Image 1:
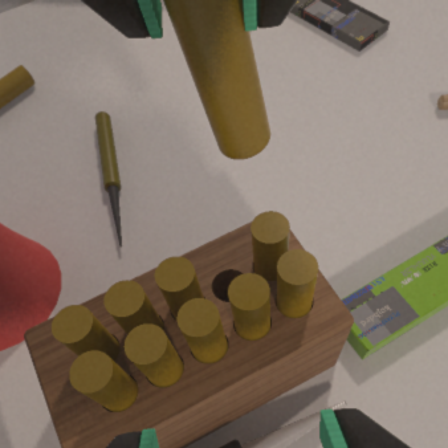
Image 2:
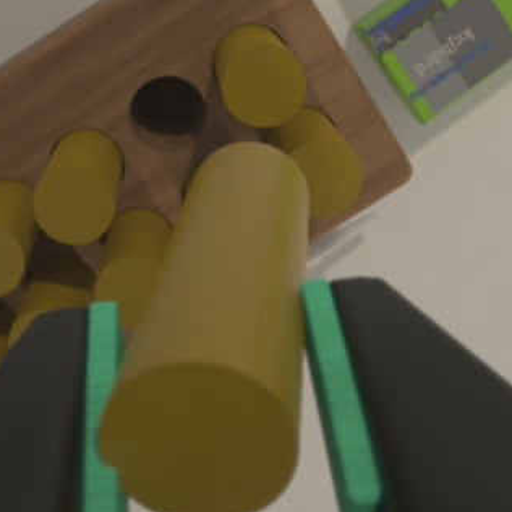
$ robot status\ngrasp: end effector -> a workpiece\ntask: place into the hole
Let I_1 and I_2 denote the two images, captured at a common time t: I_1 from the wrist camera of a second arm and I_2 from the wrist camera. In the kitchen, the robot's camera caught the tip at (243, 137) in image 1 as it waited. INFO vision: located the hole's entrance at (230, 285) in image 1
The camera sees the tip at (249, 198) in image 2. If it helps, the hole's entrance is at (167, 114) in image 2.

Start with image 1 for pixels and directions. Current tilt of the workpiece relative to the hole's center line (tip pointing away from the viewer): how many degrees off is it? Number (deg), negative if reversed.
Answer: 2

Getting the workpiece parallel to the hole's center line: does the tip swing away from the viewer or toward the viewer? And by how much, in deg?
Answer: toward, 2°

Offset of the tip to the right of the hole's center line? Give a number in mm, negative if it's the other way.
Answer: 8.7

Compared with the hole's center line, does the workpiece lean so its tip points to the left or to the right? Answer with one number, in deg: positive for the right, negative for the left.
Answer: 9

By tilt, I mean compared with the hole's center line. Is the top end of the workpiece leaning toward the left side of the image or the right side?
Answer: Left side

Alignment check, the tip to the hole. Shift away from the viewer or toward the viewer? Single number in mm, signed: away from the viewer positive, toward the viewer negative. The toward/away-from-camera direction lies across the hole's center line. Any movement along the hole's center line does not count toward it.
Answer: -2.3

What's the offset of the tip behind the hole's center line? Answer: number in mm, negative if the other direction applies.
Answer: 2.3
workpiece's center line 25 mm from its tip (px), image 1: (210, 23)
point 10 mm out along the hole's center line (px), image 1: (227, 270)
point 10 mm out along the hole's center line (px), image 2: (167, 127)
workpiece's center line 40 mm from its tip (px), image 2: (201, 430)
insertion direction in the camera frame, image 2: [-0.05, -0.16, 0.99]
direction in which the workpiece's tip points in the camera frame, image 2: [0.10, -0.22, 0.97]
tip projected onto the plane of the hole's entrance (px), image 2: (218, 90)
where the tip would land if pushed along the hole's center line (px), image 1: (254, 276)
